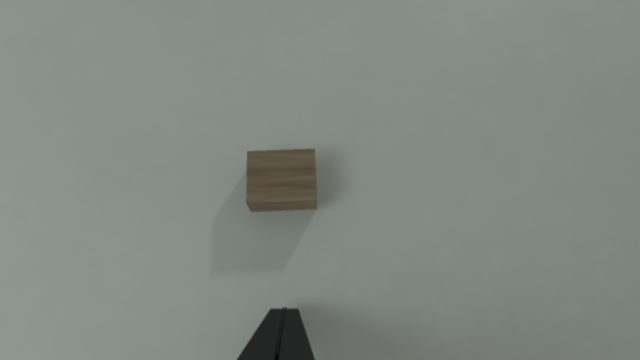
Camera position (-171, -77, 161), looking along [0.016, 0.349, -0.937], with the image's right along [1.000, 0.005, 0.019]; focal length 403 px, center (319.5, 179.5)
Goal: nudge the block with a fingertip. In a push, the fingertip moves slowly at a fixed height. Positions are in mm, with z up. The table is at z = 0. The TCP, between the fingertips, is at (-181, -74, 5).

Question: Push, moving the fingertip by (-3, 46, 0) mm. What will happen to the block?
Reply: It slides along with almost no turn.

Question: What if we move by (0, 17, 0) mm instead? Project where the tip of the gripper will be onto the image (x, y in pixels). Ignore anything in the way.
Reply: (286, 273)

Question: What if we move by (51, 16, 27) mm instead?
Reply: (442, 266)
